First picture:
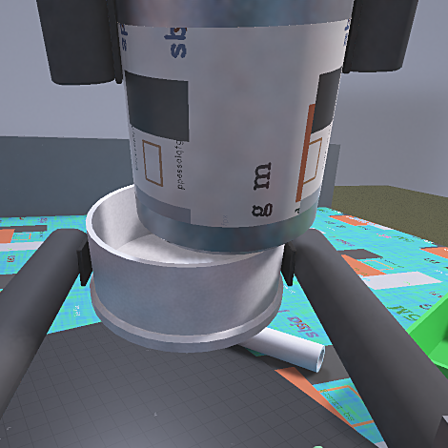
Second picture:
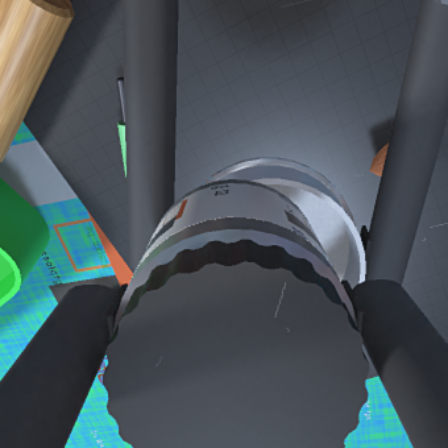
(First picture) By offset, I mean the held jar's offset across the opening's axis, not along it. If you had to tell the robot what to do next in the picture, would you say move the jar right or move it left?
I'd say move it left.
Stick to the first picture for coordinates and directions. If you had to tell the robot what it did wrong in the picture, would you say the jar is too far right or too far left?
I'd say it's too far right.
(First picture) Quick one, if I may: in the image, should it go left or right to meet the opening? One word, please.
left
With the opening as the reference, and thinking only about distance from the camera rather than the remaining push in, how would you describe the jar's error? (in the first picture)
Closer to the camera than the target
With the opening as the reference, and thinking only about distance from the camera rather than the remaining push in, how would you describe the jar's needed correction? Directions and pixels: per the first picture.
Further from the camera
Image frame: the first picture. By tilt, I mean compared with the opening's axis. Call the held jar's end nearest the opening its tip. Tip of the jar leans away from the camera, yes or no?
Yes
